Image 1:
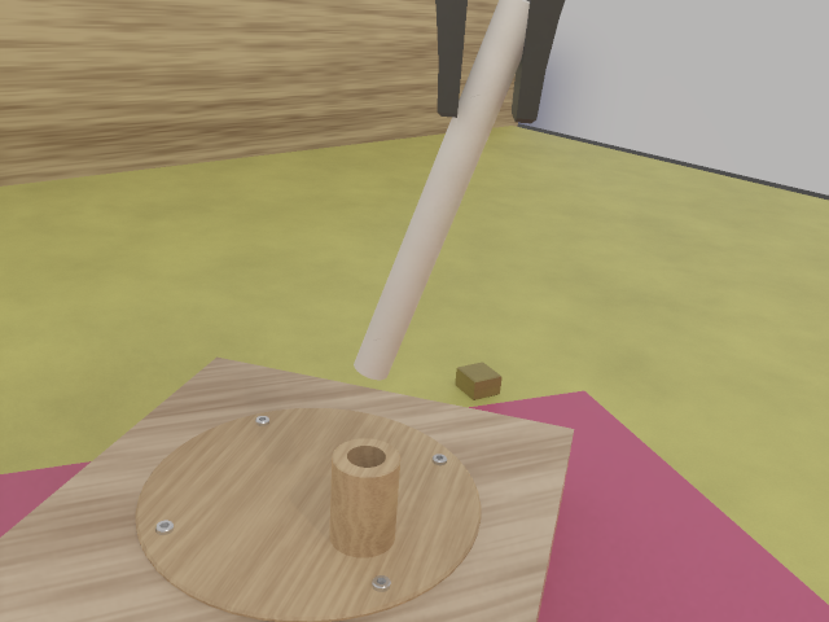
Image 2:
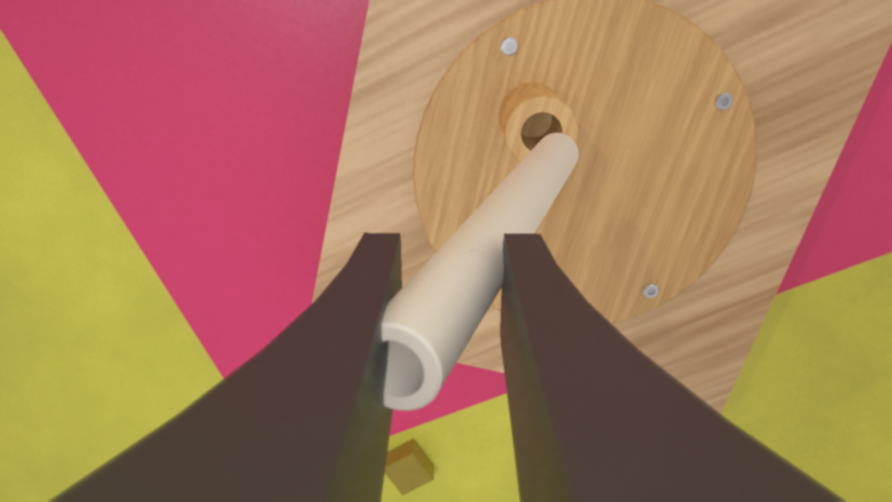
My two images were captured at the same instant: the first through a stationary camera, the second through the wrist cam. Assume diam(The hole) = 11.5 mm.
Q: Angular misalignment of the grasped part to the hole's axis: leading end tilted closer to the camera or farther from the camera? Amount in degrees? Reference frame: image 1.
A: 2 degrees farther
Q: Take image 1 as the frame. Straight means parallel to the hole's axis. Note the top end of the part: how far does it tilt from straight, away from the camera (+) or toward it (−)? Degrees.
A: -2°
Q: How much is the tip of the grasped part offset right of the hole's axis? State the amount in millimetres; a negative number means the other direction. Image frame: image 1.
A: 0
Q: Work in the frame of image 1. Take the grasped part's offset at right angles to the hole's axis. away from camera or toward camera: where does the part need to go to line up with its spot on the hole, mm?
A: away from camera, 1 mm
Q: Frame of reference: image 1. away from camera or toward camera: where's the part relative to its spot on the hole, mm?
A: toward camera, 1 mm
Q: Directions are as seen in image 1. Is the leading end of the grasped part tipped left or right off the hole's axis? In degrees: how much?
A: 17 degrees left
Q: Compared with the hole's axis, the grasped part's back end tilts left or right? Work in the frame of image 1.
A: Right
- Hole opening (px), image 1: (366, 456)
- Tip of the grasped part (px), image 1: (370, 369)
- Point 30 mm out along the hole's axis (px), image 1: (371, 365)
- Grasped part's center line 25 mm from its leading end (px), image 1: (402, 292)
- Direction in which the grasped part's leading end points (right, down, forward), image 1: [-0.36, 0.85, 0.39]
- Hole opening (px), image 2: (541, 133)
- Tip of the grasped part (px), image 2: (557, 154)
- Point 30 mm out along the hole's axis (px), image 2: (557, 158)
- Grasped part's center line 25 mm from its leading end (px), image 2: (537, 180)
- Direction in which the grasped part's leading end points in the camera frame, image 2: [0.30, -0.34, 0.89]
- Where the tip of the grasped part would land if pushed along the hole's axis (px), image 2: (541, 130)
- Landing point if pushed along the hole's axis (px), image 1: (366, 457)
